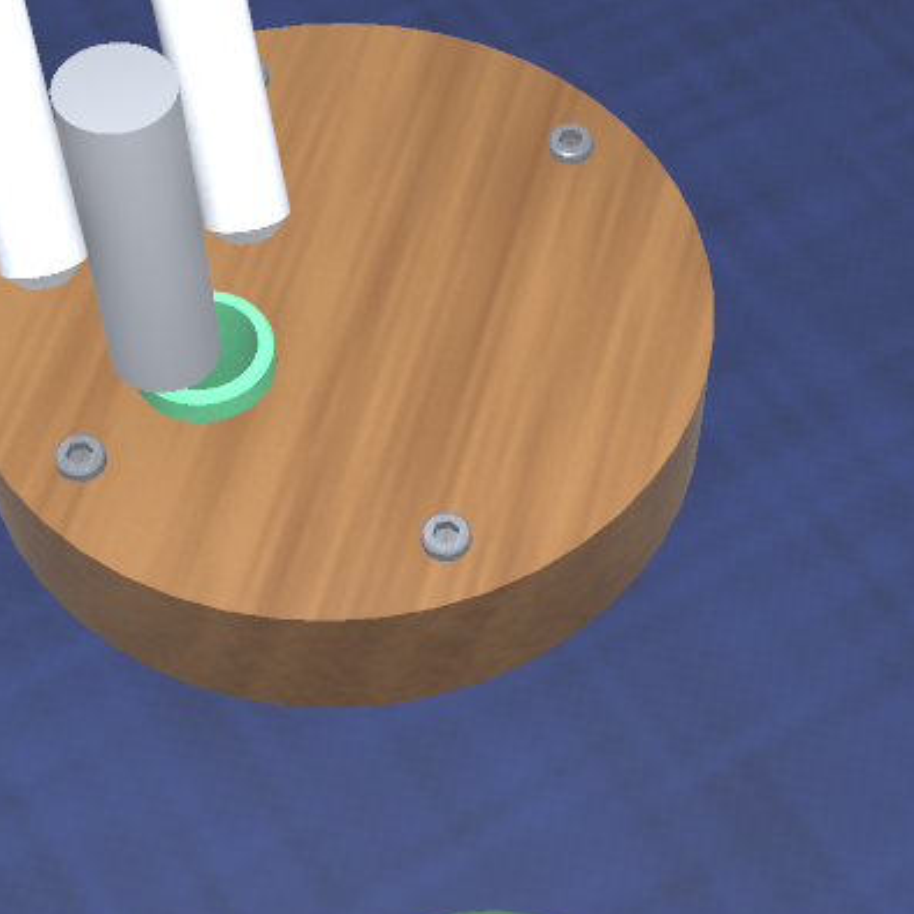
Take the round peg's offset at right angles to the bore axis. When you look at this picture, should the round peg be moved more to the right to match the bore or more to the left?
right

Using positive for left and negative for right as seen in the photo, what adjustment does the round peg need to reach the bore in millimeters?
-3.8 mm

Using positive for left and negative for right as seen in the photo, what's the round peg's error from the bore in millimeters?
+3.8 mm

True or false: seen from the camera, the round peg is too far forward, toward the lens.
True

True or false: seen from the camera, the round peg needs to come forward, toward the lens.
False

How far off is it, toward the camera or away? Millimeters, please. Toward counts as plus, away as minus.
+6.7 mm
